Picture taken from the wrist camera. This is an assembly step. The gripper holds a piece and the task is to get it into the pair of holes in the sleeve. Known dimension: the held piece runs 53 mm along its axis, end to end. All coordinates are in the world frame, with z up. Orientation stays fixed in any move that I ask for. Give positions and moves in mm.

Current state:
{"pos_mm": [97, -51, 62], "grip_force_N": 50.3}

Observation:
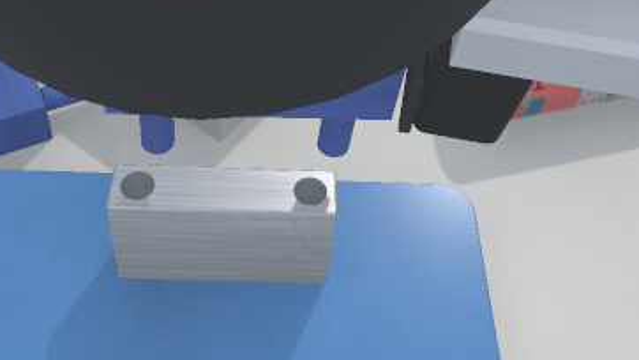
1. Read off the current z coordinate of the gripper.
62

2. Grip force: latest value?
50.3 N

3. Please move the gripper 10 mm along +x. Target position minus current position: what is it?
[10, 0, 0]
